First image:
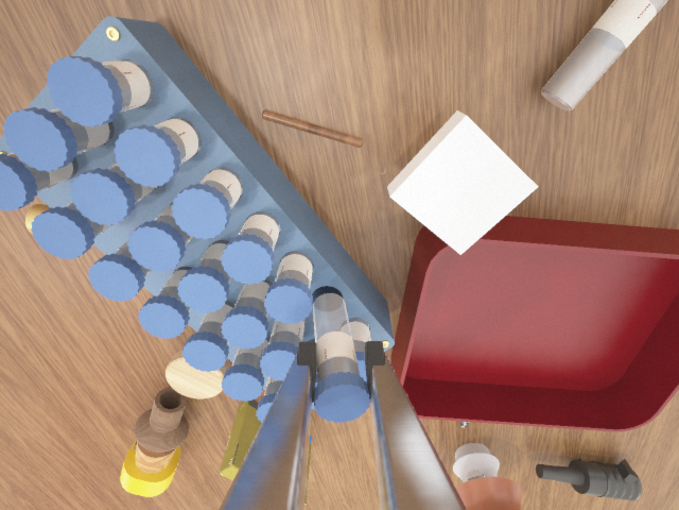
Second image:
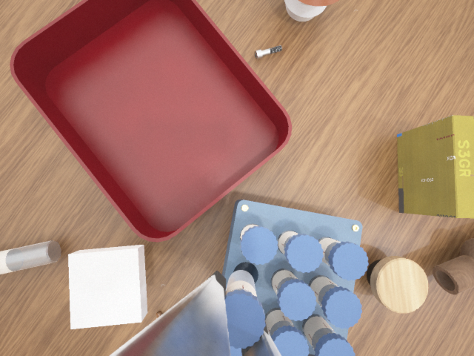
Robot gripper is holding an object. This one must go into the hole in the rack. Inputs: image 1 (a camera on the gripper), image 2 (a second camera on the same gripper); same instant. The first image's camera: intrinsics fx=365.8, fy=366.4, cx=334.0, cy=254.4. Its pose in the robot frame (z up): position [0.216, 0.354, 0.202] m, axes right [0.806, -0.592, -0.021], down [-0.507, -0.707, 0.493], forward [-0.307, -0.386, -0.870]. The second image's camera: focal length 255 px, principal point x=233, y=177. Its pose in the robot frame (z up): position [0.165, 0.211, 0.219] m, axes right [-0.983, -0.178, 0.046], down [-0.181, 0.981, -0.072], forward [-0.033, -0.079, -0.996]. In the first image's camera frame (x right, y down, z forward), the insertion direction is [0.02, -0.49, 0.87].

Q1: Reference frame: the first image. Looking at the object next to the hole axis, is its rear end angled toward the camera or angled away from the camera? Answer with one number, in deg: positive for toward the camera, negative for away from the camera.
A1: 1
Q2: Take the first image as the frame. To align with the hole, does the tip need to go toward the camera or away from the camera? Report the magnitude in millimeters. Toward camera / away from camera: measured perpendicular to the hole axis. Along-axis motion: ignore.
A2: Away, 4.3 mm
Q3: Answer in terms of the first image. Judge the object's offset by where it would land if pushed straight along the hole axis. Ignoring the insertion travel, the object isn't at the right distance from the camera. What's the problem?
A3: It's too close to the camera.
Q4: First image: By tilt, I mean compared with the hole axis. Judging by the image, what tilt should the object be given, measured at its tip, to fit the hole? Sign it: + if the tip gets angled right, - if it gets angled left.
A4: 7°
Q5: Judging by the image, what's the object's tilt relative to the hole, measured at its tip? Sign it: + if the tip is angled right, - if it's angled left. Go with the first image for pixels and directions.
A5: -7°
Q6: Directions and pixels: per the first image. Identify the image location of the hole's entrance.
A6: x=327, y=299
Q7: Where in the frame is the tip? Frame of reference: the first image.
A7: x=328, y=305
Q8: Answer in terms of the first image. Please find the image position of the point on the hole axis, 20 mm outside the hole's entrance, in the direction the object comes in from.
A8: x=325, y=323
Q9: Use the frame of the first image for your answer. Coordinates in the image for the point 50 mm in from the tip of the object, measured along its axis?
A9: x=339, y=381
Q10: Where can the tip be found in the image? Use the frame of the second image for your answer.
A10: x=241, y=283
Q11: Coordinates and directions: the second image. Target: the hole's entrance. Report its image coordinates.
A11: x=245, y=274
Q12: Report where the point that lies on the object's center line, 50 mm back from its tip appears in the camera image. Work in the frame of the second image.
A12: x=240, y=311
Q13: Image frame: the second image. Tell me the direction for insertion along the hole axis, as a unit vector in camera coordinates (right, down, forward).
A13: [-0.05, 0.07, 1.00]
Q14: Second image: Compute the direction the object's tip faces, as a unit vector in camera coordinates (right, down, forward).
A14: [0.04, 0.15, 0.99]
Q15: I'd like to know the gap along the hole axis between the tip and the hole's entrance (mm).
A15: 11.2 mm
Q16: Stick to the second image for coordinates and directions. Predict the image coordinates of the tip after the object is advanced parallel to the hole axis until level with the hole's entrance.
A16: x=239, y=277
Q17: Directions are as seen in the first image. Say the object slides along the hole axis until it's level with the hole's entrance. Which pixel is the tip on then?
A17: x=329, y=293
